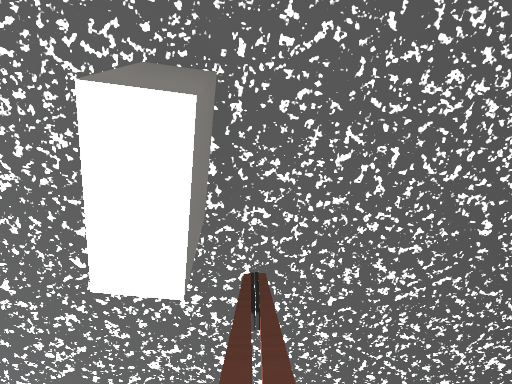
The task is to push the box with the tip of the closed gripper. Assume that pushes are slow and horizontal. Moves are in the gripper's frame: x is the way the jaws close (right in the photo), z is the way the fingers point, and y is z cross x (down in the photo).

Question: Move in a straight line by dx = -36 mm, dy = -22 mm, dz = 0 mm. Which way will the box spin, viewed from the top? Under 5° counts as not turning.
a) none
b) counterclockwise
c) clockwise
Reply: c

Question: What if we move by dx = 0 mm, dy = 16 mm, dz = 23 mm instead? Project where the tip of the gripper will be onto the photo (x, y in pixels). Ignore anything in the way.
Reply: [254, 275]

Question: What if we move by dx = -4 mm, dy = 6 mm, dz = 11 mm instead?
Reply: [244, 275]

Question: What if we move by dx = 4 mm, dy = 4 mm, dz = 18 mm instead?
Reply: [262, 261]

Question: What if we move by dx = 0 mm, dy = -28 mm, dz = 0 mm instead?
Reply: [253, 217]
